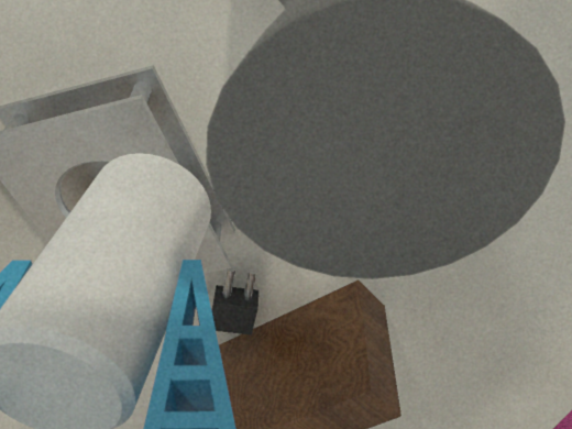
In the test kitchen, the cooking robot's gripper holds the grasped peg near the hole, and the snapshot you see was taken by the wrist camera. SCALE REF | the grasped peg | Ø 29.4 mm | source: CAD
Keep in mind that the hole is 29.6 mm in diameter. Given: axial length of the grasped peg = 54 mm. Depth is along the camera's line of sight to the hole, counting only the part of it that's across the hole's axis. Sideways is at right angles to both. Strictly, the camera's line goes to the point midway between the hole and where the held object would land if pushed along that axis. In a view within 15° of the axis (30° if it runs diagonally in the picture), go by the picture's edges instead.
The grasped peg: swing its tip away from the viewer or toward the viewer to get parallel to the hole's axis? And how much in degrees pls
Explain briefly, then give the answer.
If it were straight, the grasped peg would be seen about 44° from end-on
It's seen about 43° from end-on
Its tail end leans 44 - 43 = 1° toward the viewer, so its tip points away from the viewer
So: 1° toward
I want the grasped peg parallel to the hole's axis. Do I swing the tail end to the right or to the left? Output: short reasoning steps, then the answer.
Tip at (155, 198)
50 mm back along its center line: (60, 370)
If it were straight, that would be at (102, 384)
The difference has a component of 44.7 px to the left
At about 5.76 px/mm, that's 44.7 / 5.76 = 7.8 mm
Its tail end leans asin(7.8 / 50) = 9° that way, so its tip points to the right
So: Right
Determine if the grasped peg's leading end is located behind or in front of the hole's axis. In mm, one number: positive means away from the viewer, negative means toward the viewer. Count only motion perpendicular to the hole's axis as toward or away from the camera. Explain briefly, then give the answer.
Tip at (155, 198), hole at (109, 201)
Gap along the axis ≈ 22.6 mm
Pushed straight in, it lands at (170, 144)
Its miss has a component of 72.4 px toward the viewer
Scale that way ≈ 2.57 px/mm
Offset = 72.4 / 2.57 = 28.2 mm
So: -28.2
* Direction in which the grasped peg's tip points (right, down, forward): [0.12, -0.53, 0.84]
